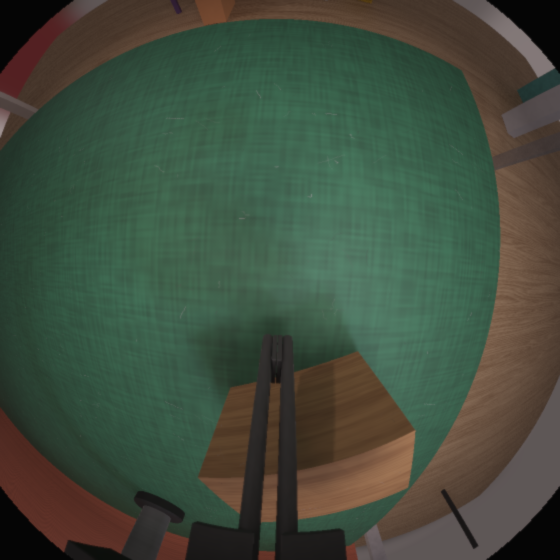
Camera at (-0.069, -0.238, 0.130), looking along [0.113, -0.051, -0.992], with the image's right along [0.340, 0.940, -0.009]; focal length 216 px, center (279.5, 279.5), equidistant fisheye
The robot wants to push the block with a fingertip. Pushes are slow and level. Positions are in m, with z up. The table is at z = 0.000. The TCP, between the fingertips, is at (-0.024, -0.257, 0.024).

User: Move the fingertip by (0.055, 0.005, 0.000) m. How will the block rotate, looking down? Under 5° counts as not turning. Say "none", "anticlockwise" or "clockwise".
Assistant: clockwise
